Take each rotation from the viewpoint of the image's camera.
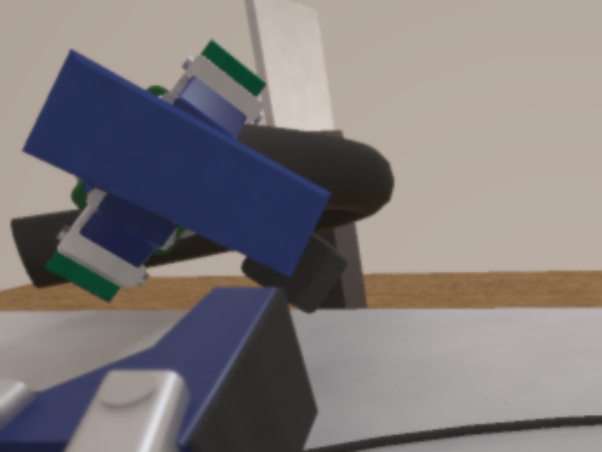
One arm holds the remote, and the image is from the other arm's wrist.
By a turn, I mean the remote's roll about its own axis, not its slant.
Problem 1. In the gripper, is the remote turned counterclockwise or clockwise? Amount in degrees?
counterclockwise, 8.6°
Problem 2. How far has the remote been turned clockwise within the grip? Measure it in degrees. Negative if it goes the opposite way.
-8.6
